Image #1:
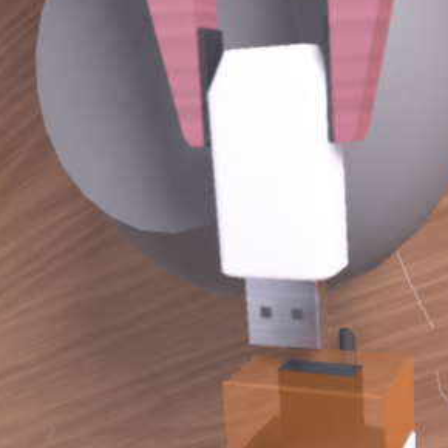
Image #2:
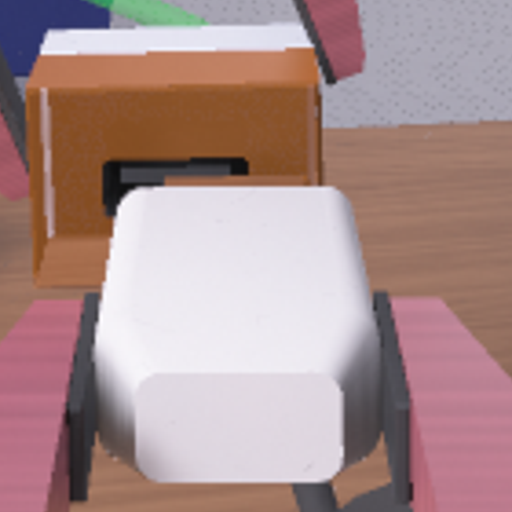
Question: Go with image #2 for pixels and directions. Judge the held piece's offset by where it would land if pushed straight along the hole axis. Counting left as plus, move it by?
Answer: 5.1 mm
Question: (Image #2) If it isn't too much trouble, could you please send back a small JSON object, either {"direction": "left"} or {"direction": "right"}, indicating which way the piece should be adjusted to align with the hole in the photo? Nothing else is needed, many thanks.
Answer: {"direction": "left"}
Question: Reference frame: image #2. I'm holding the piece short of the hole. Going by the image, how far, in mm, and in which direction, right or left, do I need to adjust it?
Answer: 5.1 mm, left
